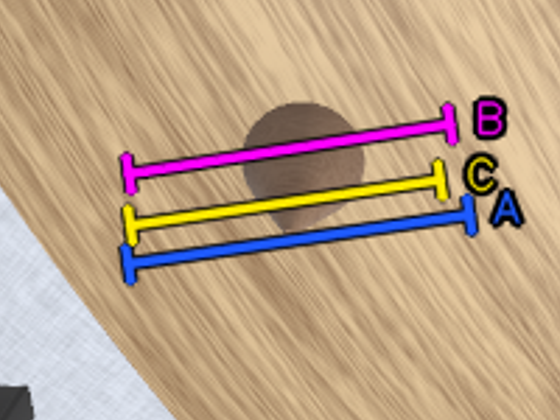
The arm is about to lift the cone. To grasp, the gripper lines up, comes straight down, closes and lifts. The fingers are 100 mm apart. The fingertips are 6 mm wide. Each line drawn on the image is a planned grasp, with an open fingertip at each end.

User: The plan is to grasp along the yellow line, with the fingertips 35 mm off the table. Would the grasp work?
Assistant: Yes
